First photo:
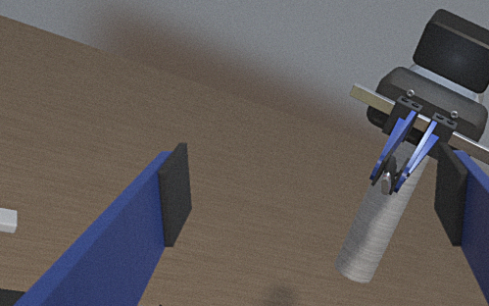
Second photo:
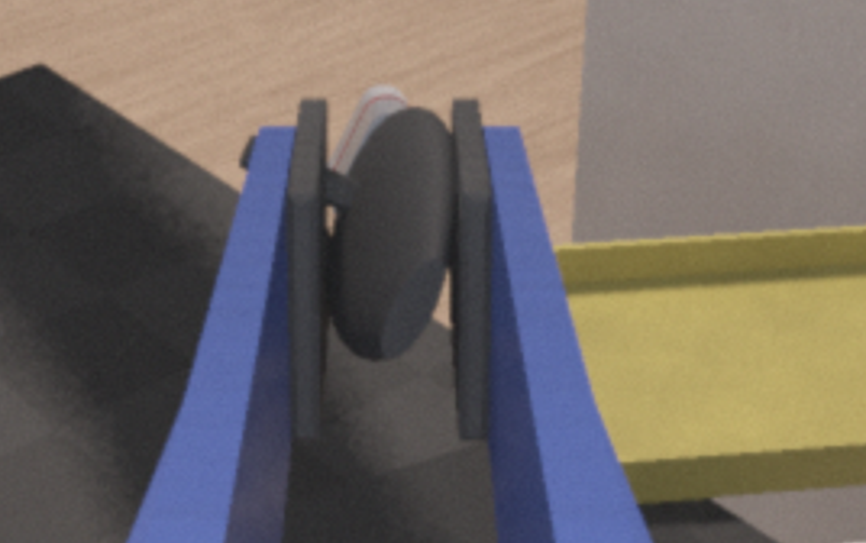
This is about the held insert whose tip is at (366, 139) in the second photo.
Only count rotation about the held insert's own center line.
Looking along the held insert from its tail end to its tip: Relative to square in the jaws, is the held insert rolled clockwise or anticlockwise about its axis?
clockwise
